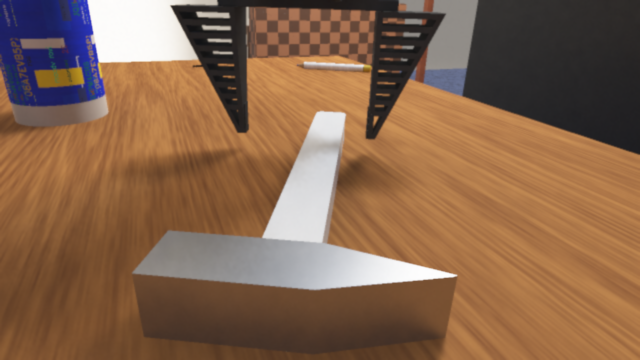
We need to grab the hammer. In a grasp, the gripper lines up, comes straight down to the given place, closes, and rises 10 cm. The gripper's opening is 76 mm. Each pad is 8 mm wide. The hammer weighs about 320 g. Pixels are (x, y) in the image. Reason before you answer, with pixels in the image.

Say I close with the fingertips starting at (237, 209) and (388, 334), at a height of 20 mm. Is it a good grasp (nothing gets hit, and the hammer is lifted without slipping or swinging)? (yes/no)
Way in: clear.
The fingers overlap it by 3 mm from their tips.
Width at the pads: 34 mm
Once gripped, the pads press on it about 10° from head-on.
Weight: about 320 g
Center of mass: (279, 268), 16 mm horizontally from the middle of where it's gripped
The pads can hold that.
Answer: yes
